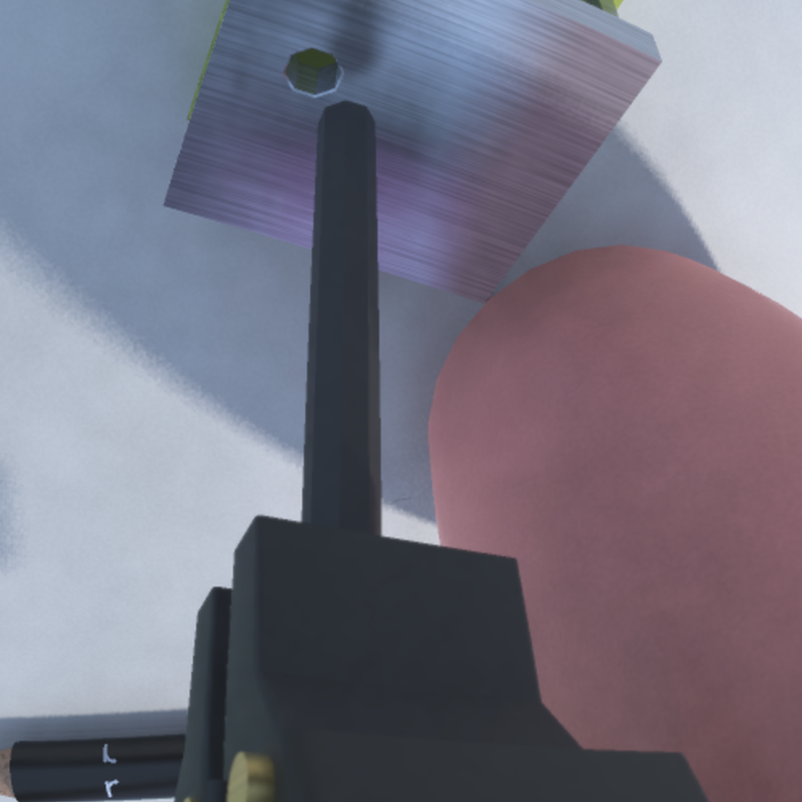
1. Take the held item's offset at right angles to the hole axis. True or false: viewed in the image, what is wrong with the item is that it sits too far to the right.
True

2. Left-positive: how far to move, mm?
5.4 mm

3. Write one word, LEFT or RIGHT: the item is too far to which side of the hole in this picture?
RIGHT

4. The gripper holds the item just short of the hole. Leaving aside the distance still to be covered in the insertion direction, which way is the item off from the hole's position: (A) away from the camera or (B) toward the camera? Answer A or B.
A

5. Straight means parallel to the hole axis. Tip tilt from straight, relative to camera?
2° toward the camera.

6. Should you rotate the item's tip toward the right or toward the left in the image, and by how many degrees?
Toward the right, 3°

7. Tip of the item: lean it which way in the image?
Right
